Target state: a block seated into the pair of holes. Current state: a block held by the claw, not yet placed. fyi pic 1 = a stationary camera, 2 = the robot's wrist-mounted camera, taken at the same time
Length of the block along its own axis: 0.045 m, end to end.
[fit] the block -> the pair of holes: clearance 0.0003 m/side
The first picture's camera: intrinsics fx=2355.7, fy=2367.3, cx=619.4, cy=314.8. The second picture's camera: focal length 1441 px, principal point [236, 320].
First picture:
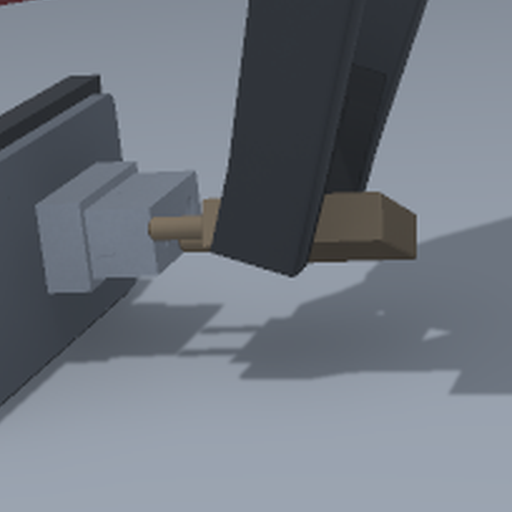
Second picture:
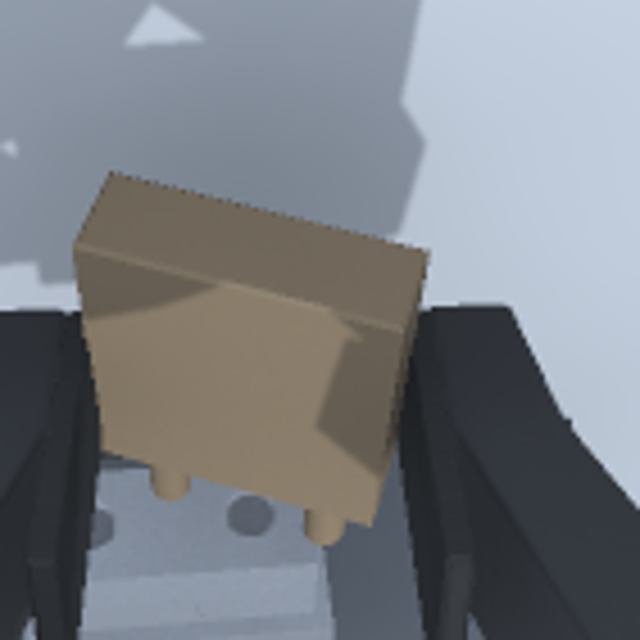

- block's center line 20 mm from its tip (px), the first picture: [268, 231]
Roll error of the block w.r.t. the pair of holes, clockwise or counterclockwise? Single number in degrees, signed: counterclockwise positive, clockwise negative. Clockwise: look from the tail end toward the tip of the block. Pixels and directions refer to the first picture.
-23
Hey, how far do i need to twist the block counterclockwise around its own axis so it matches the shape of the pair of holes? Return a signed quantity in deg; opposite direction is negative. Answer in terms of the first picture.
23
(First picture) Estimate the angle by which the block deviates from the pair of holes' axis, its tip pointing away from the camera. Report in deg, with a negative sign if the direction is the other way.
1
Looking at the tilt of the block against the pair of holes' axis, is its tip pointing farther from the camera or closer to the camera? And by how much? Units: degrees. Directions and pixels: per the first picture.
1 degree farther
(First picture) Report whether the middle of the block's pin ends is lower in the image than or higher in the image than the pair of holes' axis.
lower
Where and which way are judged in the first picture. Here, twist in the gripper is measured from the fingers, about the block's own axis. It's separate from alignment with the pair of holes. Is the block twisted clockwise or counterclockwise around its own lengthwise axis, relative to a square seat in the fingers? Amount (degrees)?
18 degrees clockwise
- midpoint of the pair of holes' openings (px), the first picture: [177, 221]
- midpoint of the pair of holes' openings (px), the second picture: [171, 519]
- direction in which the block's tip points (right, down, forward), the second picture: [0.00, 0.58, 0.81]
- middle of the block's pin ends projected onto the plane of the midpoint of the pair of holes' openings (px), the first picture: [165, 235]
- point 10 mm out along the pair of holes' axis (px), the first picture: [227, 219]
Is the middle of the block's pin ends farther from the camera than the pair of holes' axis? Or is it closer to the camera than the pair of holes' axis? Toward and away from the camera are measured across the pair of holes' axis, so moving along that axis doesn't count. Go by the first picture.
closer
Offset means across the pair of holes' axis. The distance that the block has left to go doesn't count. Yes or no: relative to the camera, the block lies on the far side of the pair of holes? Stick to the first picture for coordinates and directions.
No
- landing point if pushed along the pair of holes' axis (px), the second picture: [246, 509]
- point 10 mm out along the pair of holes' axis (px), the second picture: [166, 473]
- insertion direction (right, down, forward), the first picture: [-0.99, 0.04, 0.13]
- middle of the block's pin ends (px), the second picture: [246, 508]
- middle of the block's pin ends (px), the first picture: [166, 235]
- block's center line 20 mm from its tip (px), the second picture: [248, 410]
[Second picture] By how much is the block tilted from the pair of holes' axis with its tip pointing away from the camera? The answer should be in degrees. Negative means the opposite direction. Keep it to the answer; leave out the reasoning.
0
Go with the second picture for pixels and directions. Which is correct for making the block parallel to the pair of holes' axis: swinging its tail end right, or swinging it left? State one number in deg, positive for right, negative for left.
-1
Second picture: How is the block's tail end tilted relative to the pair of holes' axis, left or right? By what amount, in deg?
1 degree right
